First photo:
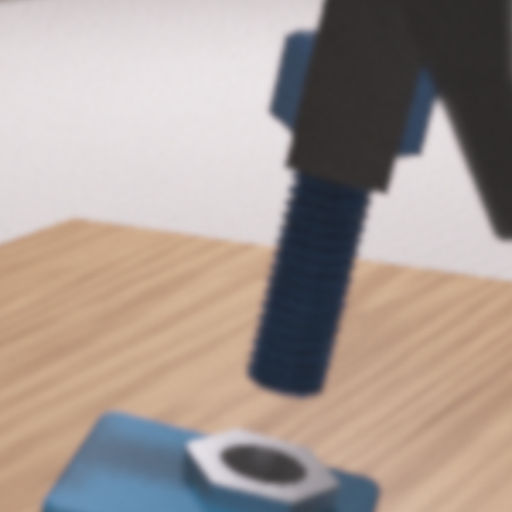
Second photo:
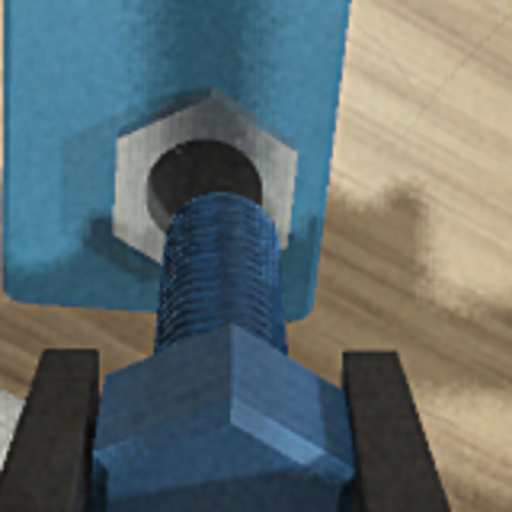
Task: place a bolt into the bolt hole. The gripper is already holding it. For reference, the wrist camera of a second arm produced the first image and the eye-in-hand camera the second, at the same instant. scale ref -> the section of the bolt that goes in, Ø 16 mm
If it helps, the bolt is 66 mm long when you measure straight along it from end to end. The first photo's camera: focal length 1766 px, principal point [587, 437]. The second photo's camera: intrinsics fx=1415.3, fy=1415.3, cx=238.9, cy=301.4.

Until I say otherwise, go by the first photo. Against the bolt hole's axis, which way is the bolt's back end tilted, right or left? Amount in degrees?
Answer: Left, 0.1°
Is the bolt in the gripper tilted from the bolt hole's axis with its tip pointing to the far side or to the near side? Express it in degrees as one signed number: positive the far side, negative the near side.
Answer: 0.0
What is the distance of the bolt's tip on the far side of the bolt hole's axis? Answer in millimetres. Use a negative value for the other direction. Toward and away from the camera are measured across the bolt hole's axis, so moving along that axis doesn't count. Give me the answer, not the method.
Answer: +2.6
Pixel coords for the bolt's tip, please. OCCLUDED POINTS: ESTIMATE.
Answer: [284, 382]
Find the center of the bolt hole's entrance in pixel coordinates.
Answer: [263, 464]
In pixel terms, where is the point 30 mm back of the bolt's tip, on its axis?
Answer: [320, 235]
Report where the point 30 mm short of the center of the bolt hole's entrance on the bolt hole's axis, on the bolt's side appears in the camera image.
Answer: [298, 322]
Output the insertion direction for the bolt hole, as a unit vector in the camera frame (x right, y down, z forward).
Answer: [-0.28, 0.89, 0.36]
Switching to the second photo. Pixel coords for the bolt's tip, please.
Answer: [221, 243]
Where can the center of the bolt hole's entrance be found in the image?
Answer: [204, 194]
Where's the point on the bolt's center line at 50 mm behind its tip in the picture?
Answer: [220, 444]
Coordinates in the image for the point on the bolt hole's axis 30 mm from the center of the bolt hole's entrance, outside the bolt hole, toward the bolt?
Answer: [200, 286]
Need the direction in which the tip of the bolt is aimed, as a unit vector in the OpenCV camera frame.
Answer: [-0.01, -0.46, 0.89]
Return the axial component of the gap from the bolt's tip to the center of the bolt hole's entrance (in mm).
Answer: 16.6 mm
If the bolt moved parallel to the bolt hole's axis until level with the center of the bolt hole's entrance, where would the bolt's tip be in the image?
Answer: [221, 195]
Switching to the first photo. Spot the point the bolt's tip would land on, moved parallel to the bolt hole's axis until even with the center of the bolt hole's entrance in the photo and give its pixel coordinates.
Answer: [265, 459]
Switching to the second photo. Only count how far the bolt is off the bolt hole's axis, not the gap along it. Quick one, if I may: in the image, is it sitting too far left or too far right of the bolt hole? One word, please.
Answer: right
